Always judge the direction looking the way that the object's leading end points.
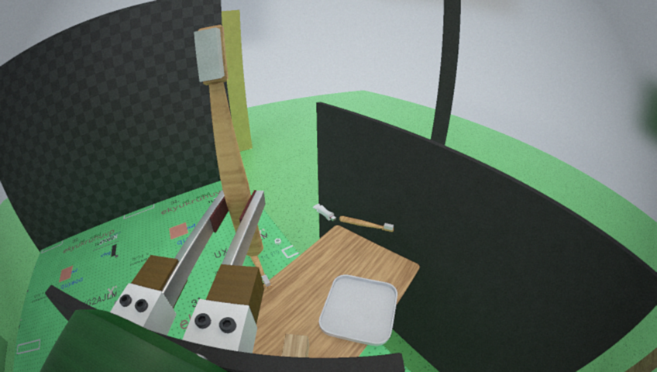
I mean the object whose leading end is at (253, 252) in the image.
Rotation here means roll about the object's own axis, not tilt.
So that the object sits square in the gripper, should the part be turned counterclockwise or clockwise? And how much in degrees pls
13° clockwise
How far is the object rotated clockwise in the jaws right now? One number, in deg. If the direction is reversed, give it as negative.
-13
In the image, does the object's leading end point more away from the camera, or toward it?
Away
